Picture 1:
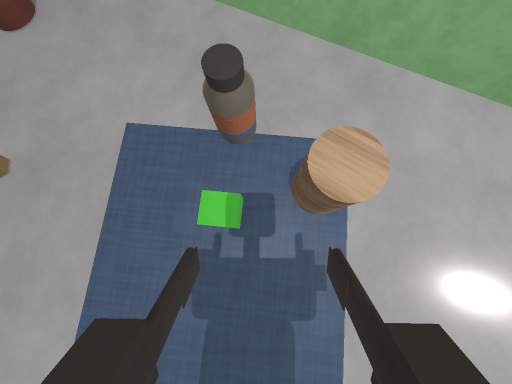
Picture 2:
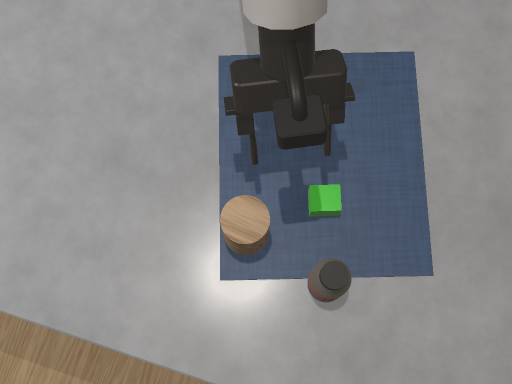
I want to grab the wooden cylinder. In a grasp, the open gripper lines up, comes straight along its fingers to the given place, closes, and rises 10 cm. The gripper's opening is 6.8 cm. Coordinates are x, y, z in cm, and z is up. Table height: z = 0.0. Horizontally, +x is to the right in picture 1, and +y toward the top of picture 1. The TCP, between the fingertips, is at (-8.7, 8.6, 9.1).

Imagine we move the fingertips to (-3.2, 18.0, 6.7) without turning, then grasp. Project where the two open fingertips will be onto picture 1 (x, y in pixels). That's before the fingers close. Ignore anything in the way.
(290, 118) and (386, 117)

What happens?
It slips out as the fingers close.

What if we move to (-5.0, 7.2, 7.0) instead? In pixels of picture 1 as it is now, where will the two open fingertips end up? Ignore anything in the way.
(268, 277) and (381, 278)

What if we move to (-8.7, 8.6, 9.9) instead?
(194, 260) and (332, 261)
